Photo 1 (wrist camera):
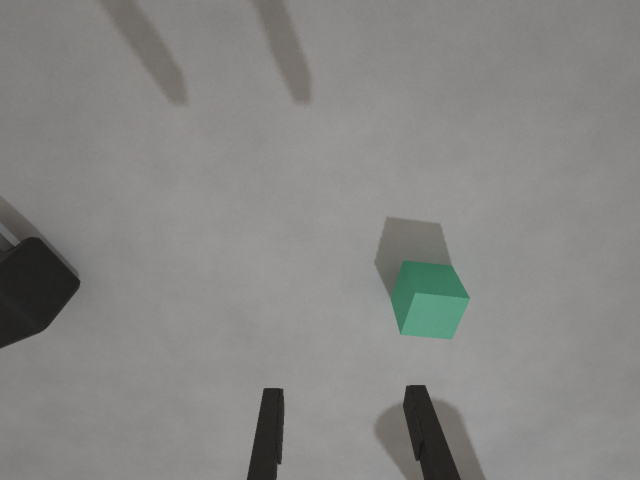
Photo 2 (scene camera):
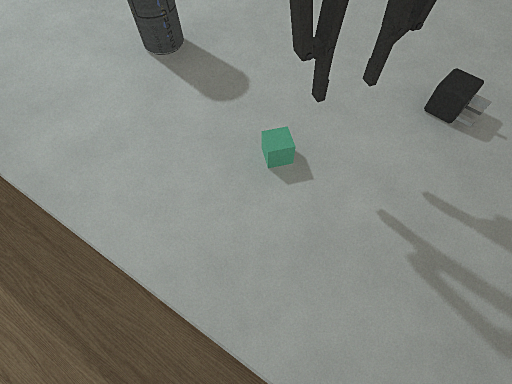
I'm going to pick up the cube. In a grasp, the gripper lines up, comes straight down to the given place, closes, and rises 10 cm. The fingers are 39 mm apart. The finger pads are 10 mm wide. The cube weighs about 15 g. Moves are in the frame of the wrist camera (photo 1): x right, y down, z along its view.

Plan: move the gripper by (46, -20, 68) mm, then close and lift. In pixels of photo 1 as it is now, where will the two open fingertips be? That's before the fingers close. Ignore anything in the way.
(388, 301) and (466, 300)

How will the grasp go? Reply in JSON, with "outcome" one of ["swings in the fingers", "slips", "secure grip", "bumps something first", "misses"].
{"outcome": "secure grip"}
